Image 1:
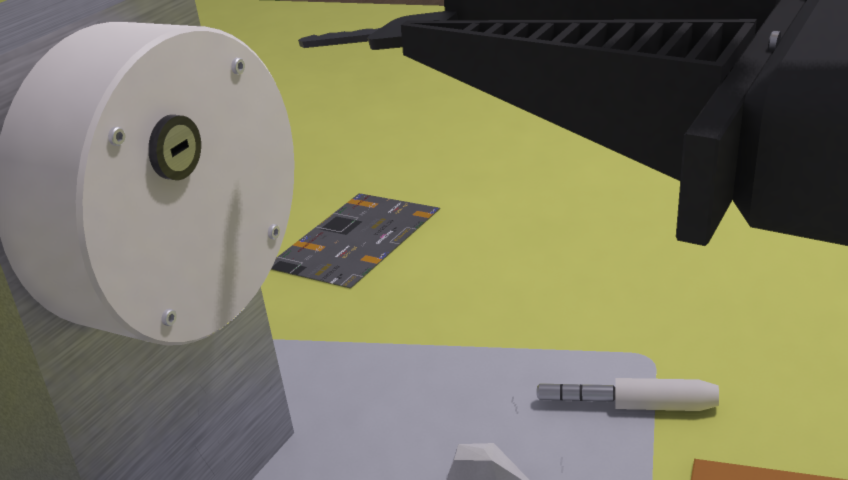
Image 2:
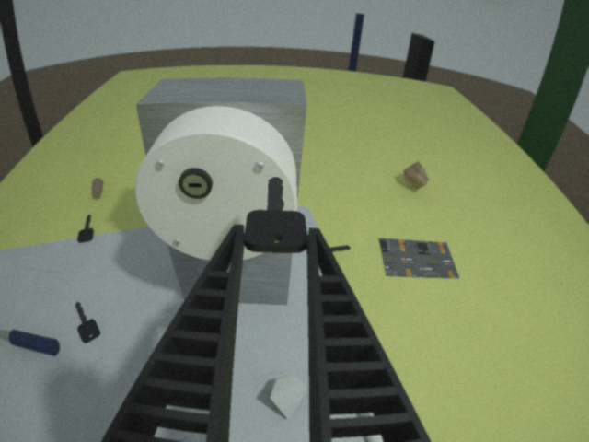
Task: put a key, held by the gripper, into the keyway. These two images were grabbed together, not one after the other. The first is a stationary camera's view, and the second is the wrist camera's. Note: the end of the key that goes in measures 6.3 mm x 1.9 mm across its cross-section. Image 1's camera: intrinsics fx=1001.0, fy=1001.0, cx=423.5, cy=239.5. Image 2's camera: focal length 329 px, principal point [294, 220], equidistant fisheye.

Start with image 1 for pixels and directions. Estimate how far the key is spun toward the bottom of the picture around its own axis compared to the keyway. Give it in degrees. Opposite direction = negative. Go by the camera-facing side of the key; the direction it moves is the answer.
0
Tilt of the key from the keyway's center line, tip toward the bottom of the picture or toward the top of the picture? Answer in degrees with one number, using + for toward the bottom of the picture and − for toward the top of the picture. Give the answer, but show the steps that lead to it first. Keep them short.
Tip at [300, 42]
30 mm back along its center line: [391, 32]
If it were straight, that would be at [393, 48]
The difference has a component of 15.3 px toward the top of the picture
At about 3.84 px/mm, that's 15.3 / 3.84 = 4.0 mm
Its rear end leans asin(4.0 / 30) = 8° that way, so its tip points toward the bottom of the picture
So: 8
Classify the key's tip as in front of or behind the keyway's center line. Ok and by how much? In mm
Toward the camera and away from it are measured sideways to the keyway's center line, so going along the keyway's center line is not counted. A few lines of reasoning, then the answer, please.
Image 1: tip at [300, 42], keyway at [179, 148]
Image 2: tip at [275, 178], keyway at [194, 185]
Let g be the gap along the axis, d the offset away from image 1's camera, and s the offset downward in image 1
s ≈ -31.5 mm
In image 1 it looks 29.2 mm out along the axis: 0.75 g + 0.66 d + 0.05 s = 29.2
In image 2 it looks 30.5 mm across the axis (right is positive): 1.0 d - 0.04 s = 30.5
Solving: g = 15.3 mm, d = 29.2 mm
So: behind, 29.2 mm
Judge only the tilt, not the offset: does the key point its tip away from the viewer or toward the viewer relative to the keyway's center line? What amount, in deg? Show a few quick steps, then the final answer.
If it were straight, the key would be seen about 55° from end-on
It's seen about 53° from end-on
Its rear end leans 55 - 53 = 2° toward the viewer, so its tip points away from the viewer
So: away, 2 degrees
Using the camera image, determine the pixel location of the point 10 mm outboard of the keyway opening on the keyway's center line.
[209, 151]
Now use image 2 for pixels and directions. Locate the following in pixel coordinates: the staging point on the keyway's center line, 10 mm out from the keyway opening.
[190, 197]
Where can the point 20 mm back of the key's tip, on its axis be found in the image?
[275, 203]
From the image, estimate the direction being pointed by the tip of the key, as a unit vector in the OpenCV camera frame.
[-0.05, -0.56, 0.82]
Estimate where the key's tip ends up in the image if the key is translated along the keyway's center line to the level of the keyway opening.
[276, 159]
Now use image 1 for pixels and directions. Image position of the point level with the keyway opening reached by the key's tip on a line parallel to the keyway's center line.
[257, 39]
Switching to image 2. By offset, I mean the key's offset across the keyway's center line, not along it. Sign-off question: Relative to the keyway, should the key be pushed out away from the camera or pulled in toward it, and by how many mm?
Out away from the camera, 24.7 mm
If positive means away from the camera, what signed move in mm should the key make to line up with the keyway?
+24.7 mm
